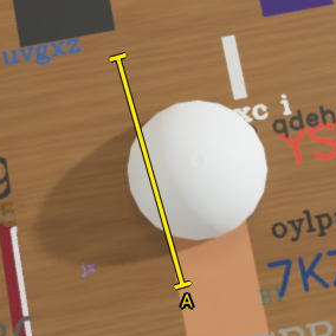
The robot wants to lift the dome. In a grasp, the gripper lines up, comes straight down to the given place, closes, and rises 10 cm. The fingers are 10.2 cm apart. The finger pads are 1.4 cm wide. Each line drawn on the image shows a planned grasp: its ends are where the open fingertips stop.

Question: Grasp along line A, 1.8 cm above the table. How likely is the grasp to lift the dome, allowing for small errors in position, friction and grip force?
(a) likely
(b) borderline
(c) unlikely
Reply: c
